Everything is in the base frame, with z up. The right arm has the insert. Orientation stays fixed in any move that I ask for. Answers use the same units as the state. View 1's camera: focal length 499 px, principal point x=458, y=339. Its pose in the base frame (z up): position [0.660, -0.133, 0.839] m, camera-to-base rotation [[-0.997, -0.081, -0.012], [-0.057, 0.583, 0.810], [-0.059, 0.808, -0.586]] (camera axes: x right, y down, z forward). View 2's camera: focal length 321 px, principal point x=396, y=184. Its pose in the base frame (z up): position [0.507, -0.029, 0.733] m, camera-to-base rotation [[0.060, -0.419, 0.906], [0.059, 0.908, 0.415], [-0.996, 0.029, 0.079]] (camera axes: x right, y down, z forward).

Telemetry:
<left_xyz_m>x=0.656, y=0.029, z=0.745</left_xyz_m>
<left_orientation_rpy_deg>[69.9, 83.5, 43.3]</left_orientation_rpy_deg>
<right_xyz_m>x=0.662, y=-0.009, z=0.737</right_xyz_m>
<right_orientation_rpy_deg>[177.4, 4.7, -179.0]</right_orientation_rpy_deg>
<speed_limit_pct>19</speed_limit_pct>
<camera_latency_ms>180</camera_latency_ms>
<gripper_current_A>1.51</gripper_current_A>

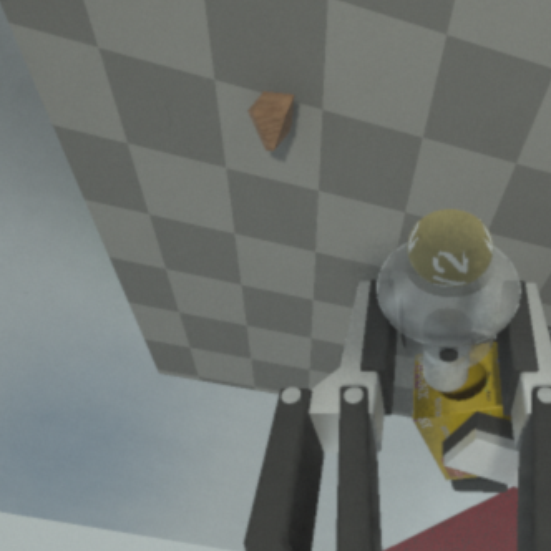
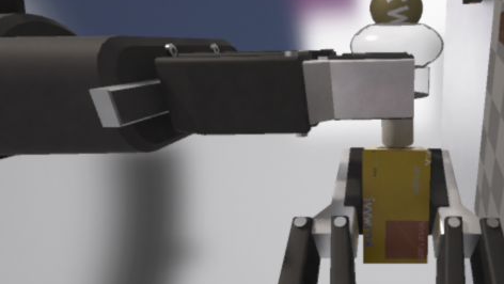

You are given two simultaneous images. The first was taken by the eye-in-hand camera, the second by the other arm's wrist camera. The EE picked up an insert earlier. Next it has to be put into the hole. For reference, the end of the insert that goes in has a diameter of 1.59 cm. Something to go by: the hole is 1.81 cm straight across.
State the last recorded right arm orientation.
[177.4, 4.7, -179.0]
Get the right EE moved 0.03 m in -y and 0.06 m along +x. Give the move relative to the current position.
x=0.060, y=-0.030, z=0.000
